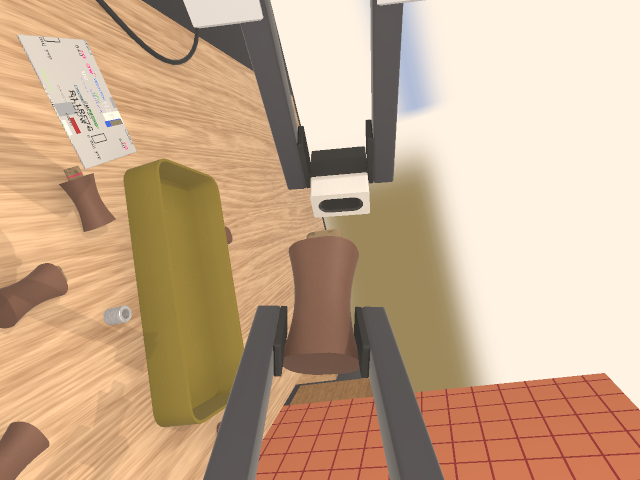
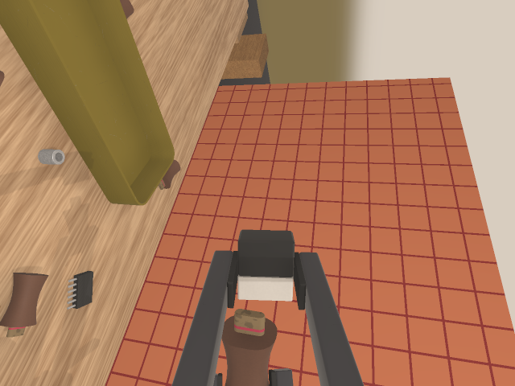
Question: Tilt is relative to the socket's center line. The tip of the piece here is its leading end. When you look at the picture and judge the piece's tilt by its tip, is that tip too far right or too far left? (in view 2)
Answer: The tip is too far right.
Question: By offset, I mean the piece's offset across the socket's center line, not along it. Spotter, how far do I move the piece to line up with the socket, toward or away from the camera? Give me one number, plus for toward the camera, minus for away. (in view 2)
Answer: +2 mm
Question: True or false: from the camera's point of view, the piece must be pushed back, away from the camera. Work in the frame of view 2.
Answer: False
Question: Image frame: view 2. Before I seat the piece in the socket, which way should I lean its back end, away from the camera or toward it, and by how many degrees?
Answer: Toward the camera, by 2 degrees.
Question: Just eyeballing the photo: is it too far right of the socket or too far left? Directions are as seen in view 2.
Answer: It's too far left.
